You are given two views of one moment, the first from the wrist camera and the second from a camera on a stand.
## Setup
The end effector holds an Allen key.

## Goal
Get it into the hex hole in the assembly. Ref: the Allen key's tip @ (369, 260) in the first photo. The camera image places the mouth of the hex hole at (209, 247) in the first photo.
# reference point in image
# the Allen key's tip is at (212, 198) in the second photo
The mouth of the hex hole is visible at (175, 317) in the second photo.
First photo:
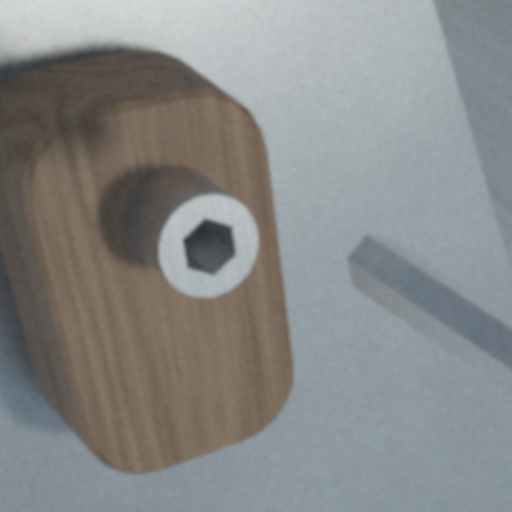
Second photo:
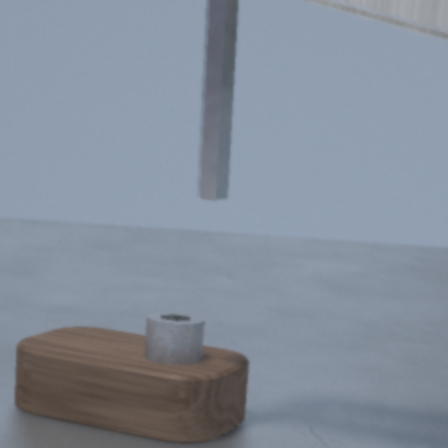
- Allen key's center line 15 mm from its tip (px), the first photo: (460, 320)
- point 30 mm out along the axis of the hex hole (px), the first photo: (349, 365)
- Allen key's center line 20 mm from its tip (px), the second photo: (217, 96)
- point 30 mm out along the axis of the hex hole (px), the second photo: (185, 175)
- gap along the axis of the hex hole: 26.6 mm
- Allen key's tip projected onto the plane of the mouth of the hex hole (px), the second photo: (202, 328)
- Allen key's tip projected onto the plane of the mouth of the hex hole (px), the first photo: (241, 161)

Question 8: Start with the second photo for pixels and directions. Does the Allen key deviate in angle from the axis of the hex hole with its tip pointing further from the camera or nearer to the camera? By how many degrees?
3° further

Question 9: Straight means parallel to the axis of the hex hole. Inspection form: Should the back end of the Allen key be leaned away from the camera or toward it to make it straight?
The back end should be leaned 3° away from the camera.

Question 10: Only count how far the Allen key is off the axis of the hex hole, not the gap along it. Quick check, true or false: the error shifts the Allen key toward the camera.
True

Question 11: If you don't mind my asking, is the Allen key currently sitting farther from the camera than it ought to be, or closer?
closer

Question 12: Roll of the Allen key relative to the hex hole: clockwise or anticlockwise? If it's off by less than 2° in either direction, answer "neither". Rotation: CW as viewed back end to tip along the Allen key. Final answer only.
anticlockwise

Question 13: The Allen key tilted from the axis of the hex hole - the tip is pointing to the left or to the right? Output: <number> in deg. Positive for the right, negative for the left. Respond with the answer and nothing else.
1

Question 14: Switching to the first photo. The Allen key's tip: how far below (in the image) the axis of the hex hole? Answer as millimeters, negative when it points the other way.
-9.9

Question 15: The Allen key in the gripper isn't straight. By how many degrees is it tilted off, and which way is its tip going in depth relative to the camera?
2°, tip toward the camera

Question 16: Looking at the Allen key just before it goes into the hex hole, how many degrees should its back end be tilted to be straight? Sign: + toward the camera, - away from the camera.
+2°
